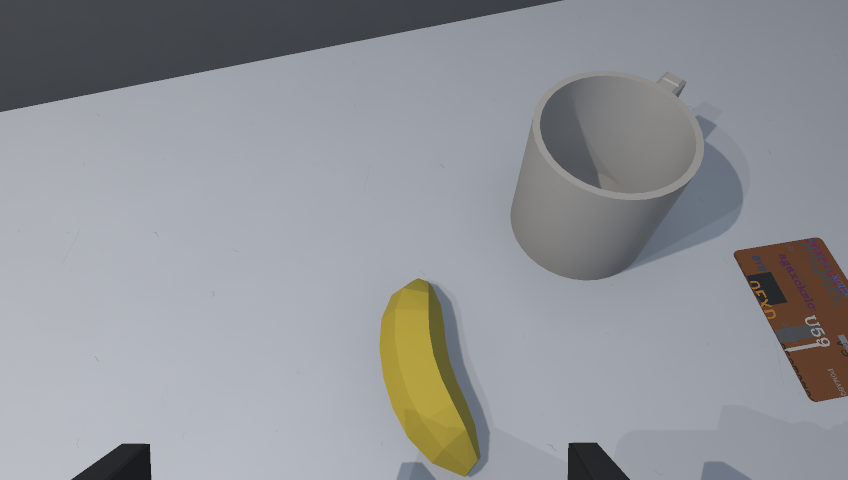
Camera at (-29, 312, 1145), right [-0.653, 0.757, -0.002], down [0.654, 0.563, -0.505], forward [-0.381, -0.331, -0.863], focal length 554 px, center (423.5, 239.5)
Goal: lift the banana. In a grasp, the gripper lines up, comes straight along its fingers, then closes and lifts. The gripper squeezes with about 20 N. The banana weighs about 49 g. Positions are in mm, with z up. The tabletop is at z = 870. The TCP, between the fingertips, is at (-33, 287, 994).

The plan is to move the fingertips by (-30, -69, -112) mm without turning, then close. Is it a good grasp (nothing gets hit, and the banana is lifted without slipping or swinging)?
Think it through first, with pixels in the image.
Open fingertips: (217, 357) and (431, 357)
Their height above the table: 12 mm
Way in: a finger hits the banana at (435, 392).
Answer: No

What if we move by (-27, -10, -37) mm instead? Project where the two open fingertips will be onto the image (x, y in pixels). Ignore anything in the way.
(248, 402) and (561, 402)

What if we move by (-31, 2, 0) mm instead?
(251, 386) and (636, 385)

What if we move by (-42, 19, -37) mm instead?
(342, 426) and (663, 425)

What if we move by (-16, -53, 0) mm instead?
(89, 305) and (446, 305)

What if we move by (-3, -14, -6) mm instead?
(140, 433) and (526, 432)
